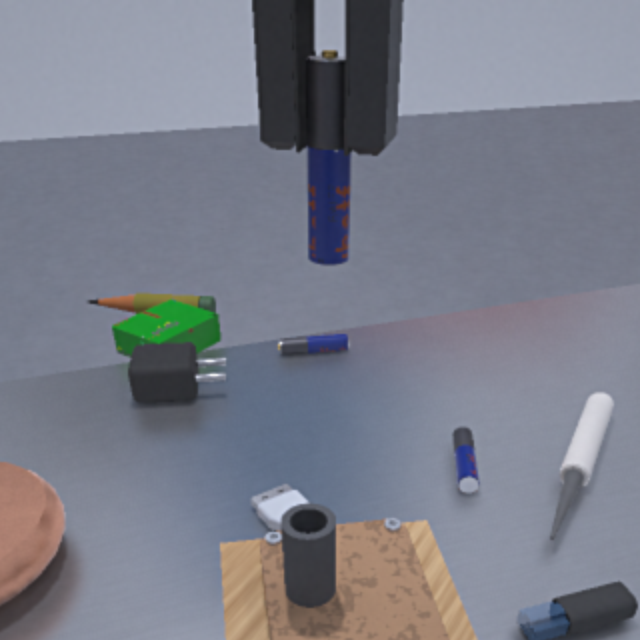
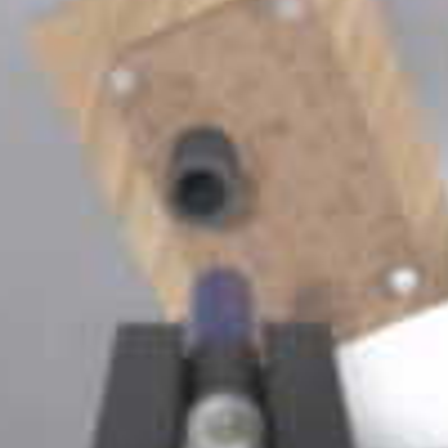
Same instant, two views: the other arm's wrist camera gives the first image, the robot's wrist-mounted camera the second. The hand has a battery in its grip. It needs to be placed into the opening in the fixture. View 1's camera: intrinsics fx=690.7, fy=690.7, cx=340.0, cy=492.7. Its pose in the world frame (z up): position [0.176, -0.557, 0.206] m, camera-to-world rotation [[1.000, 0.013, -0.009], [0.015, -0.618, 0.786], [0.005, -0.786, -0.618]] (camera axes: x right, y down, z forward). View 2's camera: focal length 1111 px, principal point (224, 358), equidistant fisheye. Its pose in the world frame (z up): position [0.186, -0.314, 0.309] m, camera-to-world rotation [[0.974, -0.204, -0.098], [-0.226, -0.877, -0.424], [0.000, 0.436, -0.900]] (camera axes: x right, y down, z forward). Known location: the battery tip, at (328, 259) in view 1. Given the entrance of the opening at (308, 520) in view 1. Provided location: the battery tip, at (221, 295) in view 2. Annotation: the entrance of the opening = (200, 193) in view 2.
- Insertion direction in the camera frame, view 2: [0.00, -0.44, 0.90]
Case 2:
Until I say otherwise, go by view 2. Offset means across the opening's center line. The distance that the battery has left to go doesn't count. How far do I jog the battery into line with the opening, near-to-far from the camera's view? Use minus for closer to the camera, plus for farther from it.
+8.7 mm
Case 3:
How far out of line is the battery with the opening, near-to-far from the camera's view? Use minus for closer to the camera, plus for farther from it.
-8.7 mm
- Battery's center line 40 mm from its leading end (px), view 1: (329, 79)
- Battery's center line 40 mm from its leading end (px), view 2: (224, 414)
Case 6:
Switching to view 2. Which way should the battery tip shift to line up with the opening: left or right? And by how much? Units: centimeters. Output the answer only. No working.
Left, 0.46 cm
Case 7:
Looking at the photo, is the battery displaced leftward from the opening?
No
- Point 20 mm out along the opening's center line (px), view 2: (199, 220)
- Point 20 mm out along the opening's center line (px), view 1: (306, 470)
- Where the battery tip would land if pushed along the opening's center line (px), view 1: (330, 507)
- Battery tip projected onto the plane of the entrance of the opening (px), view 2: (222, 158)
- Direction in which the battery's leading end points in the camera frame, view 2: [-0.01, -0.43, 0.90]
